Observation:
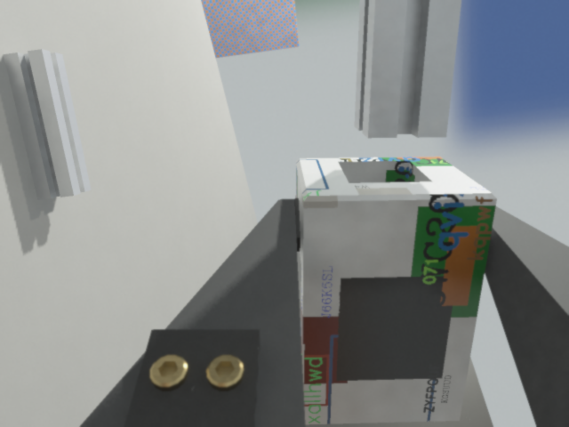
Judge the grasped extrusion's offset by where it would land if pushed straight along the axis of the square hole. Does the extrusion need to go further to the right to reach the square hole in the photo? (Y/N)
N
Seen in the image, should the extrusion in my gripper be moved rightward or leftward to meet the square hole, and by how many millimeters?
Leftward, 3.2 mm
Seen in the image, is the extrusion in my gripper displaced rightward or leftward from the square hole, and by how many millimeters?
Rightward, 3.2 mm
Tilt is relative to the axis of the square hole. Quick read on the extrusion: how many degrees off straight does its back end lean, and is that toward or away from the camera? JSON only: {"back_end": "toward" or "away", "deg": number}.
{"back_end": "away", "deg": 2.2}
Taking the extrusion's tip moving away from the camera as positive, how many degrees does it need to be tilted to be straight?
2.2°
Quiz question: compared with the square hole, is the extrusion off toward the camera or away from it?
Away from it
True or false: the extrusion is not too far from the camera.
False
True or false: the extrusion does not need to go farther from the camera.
True
